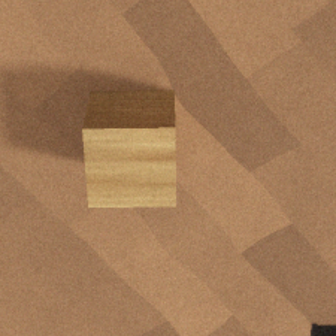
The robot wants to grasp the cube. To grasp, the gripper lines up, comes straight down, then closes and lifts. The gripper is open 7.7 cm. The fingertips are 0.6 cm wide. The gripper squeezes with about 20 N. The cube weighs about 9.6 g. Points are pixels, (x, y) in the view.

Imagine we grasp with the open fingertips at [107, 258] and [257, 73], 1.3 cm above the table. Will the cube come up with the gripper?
No
